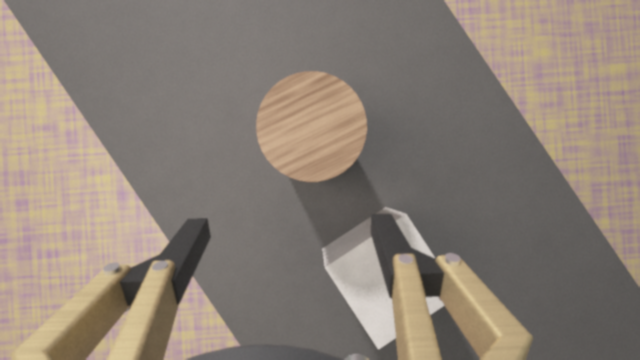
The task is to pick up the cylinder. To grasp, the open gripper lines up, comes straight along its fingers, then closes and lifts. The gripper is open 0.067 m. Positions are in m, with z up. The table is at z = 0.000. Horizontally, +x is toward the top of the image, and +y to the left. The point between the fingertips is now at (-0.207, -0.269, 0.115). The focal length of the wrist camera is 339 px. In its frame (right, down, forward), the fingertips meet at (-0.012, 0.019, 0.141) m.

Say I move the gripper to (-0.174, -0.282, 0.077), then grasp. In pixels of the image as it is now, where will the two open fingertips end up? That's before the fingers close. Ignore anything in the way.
(256, 155) and (383, 152)

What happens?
It's held firmly, and lifts cleanly.
